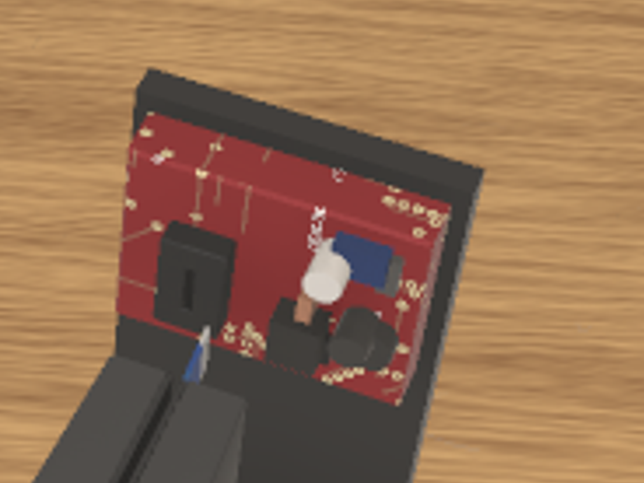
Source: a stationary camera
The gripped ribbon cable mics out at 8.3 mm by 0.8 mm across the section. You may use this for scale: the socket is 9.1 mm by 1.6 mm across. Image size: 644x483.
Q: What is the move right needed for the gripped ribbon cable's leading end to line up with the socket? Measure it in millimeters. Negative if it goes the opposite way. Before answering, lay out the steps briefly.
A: Tip at [206, 346], socket at [188, 290]
Gap along the axis ≈ 9.9 mm
Pushed straight in, it lands at [227, 305]
Its miss has a component of 41.8 px right
Scale that way ≈ 6.17 px/mm
Offset = 41.8 / 6.17 = 6.8 mm
Final answer: -6.8
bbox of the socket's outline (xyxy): [181, 269, 195, 311]
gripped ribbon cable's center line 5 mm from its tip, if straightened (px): [195, 367]
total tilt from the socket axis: 4°
